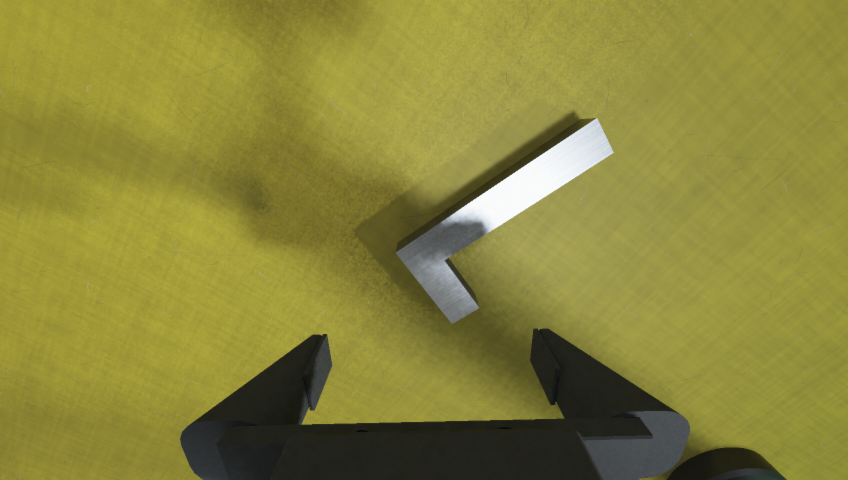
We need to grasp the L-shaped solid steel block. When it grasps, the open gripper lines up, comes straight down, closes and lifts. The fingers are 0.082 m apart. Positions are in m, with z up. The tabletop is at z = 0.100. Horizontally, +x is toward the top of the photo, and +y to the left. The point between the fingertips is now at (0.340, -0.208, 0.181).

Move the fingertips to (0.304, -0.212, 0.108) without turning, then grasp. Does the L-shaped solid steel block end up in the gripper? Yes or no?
No

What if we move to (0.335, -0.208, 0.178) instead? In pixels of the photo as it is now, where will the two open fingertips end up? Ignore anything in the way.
(333, 354) and (527, 349)

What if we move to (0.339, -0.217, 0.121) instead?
(375, 281) and (512, 278)

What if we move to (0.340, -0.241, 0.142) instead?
(415, 299) and (570, 294)

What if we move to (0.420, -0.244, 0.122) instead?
(419, 139) and (582, 134)

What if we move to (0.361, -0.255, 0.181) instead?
(446, 305) and (660, 300)

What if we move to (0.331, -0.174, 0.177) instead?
(256, 360) and (446, 356)

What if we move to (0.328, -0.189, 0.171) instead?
(298, 356) and (479, 351)

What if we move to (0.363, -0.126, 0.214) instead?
(0, 362) and (288, 354)
